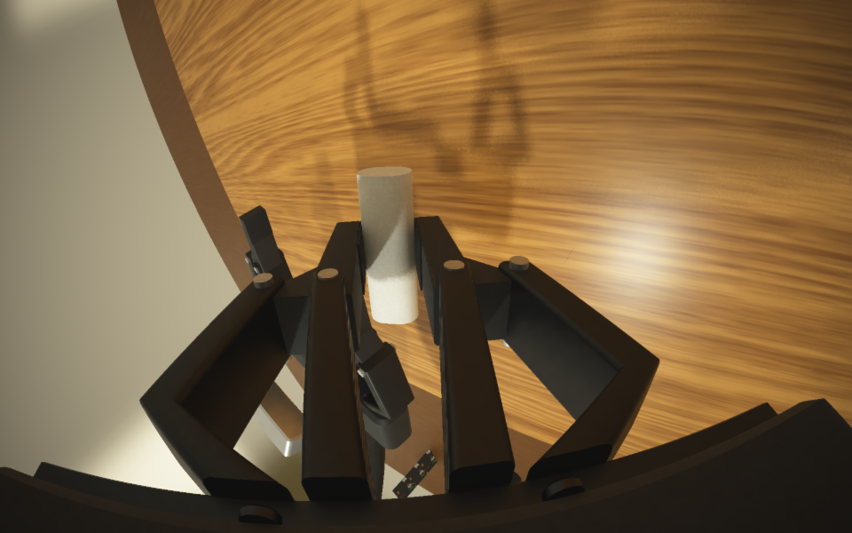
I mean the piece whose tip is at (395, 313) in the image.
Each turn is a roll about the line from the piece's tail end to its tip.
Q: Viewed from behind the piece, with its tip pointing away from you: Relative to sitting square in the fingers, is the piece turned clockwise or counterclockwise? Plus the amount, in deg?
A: 13° clockwise
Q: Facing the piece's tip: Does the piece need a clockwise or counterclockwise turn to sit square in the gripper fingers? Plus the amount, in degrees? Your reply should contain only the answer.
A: 13° clockwise
